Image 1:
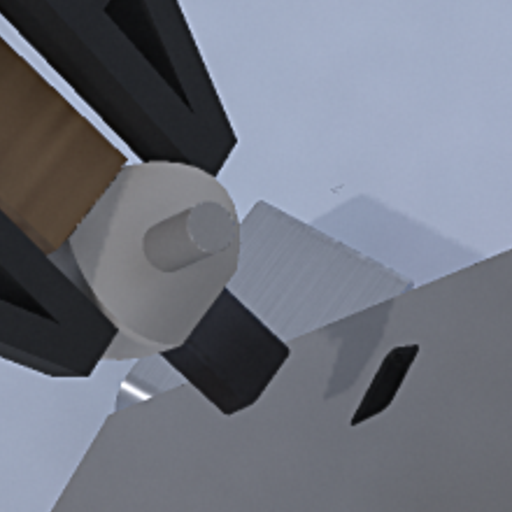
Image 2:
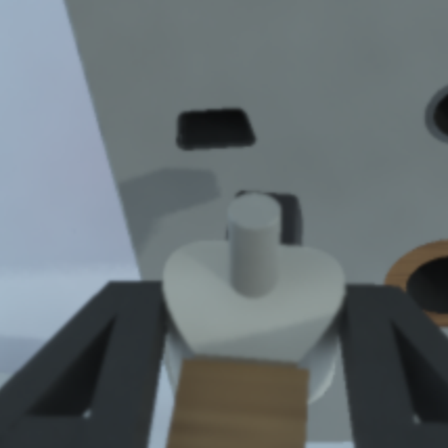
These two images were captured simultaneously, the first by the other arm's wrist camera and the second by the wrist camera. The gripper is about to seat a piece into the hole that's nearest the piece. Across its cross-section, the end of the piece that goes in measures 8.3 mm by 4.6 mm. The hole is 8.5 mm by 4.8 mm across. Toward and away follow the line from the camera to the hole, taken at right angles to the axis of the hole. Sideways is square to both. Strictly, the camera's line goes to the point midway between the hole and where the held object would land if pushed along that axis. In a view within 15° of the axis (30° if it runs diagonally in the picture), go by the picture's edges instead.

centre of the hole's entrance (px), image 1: (386, 382)
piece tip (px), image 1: (261, 380)
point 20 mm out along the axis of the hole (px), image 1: (228, 245)
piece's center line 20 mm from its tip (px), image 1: (104, 232)
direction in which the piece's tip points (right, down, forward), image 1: [0.73, 0.64, 0.25]
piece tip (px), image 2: (266, 207)
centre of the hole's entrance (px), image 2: (214, 129)
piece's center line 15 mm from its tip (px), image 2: (254, 312)
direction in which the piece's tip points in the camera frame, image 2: [0.10, -0.66, 0.74]
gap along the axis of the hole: 9.1 mm
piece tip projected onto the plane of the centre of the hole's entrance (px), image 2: (267, 155)
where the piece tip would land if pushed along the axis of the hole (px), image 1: (332, 440)
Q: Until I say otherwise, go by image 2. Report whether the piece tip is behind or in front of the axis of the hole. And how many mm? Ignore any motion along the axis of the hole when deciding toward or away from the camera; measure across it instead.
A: 3.4 mm behind
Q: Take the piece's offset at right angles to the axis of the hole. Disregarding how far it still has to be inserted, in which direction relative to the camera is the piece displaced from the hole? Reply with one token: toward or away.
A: away
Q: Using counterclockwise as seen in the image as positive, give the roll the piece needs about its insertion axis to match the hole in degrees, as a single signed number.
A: 6
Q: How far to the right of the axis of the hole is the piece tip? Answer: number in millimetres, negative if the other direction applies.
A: 6.5
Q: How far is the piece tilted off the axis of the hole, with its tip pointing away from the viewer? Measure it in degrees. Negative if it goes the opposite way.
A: -1
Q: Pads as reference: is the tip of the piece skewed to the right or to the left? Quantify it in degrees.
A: 5° right
